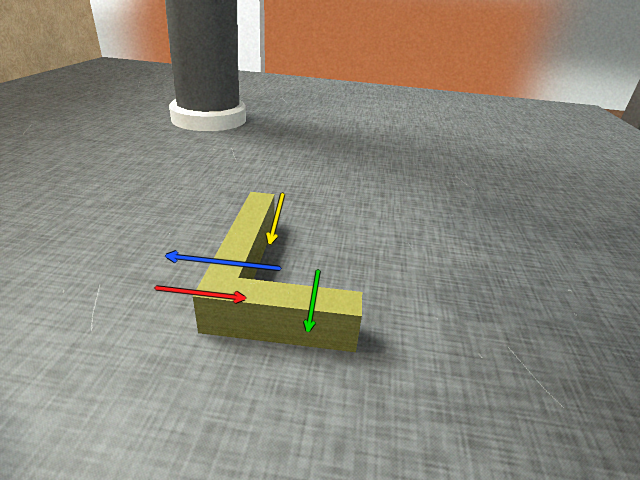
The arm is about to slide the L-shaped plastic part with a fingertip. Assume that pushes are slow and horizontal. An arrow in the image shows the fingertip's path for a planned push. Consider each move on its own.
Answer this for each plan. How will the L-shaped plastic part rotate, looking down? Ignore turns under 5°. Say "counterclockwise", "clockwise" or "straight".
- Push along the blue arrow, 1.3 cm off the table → counterclockwise
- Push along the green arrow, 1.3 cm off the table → clockwise
